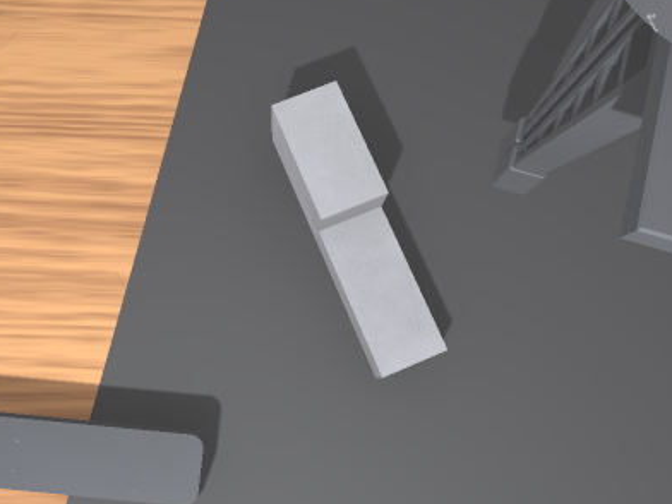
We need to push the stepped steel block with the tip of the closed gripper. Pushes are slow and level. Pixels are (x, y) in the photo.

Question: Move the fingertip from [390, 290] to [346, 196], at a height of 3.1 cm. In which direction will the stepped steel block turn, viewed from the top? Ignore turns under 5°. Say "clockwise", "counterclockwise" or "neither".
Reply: neither
